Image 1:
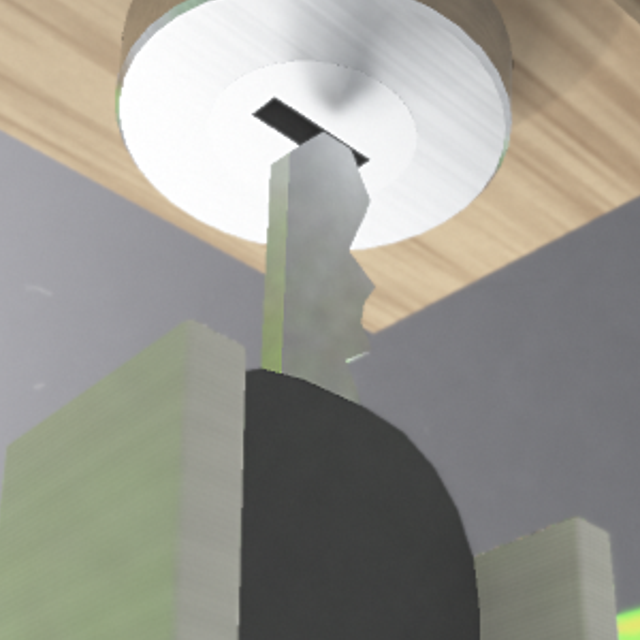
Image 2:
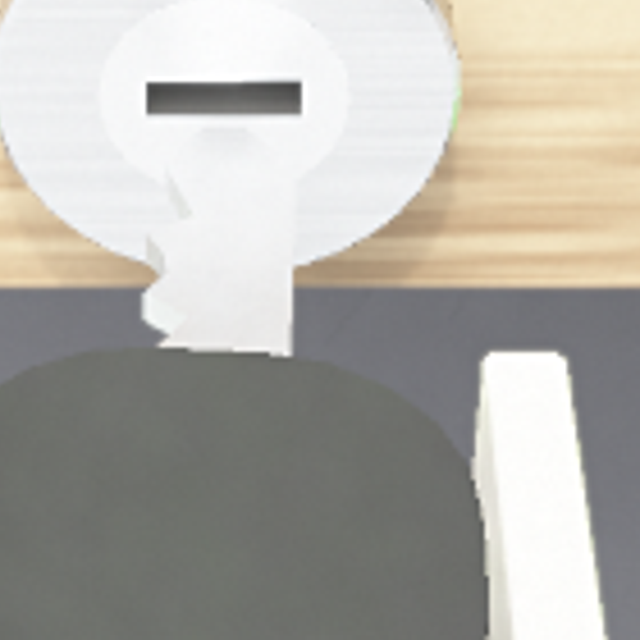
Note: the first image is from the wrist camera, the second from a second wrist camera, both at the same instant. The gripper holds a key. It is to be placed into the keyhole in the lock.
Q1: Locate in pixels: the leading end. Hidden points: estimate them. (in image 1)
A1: (327, 147)
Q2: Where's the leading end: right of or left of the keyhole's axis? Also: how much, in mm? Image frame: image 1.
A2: 1.0 mm right
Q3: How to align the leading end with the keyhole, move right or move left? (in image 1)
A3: left
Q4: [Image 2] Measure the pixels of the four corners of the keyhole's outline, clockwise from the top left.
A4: (146, 81), (301, 80), (301, 116), (147, 116)
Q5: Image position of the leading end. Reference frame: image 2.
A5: (224, 141)
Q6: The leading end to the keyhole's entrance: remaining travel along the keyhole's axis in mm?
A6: 1.8 mm
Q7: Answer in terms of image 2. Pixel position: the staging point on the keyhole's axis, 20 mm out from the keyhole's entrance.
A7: (225, 342)
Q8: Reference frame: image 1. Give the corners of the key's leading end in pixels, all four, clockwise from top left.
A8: (304, 145), (323, 131), (350, 148), (330, 161)
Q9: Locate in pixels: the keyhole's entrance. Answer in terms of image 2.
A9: (223, 98)
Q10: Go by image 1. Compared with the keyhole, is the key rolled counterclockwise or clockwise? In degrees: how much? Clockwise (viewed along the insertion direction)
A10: 1° clockwise
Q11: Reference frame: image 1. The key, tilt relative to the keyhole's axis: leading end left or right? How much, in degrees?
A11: 2° left
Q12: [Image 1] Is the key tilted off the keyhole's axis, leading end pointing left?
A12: yes
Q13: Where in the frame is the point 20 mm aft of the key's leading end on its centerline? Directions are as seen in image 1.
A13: (319, 423)
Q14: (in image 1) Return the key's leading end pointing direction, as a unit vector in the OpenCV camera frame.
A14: [0.03, -0.95, 0.30]
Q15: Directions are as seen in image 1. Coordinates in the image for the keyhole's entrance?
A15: (312, 137)
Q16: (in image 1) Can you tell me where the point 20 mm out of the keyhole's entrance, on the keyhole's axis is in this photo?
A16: (292, 401)
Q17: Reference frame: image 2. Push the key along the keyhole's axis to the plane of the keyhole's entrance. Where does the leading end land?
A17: (224, 122)
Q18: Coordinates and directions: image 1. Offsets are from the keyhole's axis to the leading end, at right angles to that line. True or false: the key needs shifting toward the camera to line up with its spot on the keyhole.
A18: False
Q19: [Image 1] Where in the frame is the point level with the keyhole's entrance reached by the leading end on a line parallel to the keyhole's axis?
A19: (328, 125)
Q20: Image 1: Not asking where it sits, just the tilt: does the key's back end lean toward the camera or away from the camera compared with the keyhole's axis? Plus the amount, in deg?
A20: 2° away
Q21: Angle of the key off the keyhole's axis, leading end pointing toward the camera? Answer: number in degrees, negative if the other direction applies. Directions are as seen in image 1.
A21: +2
